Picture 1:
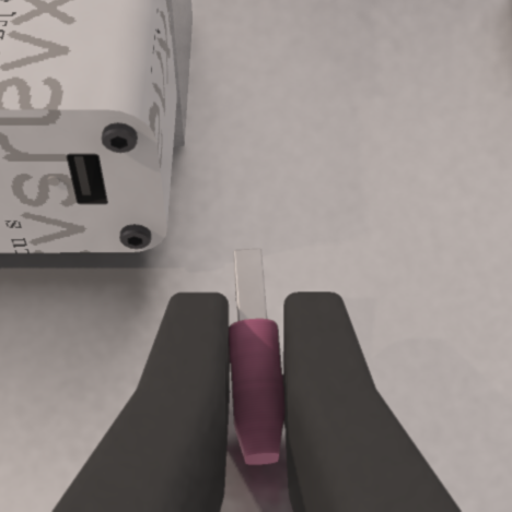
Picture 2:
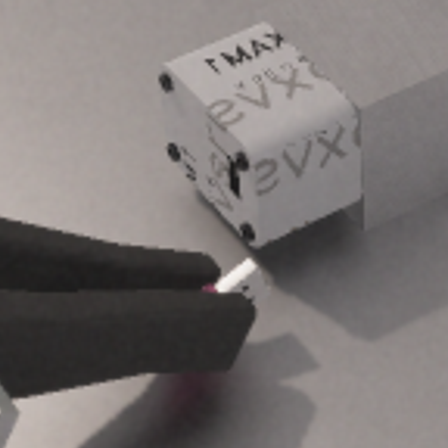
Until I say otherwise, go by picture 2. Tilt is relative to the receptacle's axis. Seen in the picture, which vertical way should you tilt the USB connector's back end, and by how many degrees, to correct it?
Up, 13°
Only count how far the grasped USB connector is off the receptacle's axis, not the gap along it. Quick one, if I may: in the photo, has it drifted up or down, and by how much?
Down, 26 mm
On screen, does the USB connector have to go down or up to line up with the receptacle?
Up
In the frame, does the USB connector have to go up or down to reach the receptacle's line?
It has to go up in the frame.
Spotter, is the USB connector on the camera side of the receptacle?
Yes
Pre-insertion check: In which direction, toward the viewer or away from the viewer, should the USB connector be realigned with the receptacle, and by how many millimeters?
Away from the viewer, 10 mm
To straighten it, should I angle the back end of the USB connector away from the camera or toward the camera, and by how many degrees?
Toward the camera, 8 degrees
